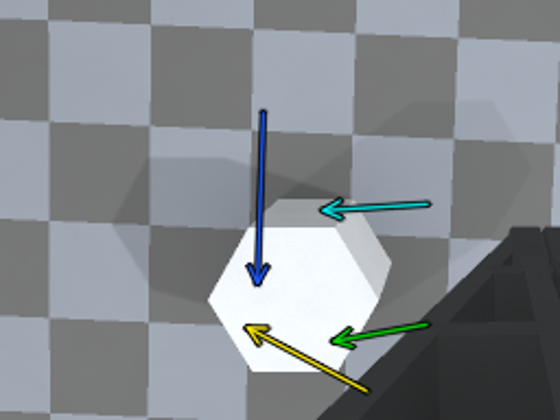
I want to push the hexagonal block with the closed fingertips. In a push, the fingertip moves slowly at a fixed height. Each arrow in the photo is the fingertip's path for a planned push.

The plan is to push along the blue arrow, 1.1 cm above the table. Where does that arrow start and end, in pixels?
From (263, 112) to (257, 283)

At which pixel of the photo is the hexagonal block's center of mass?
(305, 280)

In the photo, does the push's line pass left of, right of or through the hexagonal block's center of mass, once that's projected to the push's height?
Left of it

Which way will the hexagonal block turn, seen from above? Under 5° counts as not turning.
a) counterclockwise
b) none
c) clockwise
a
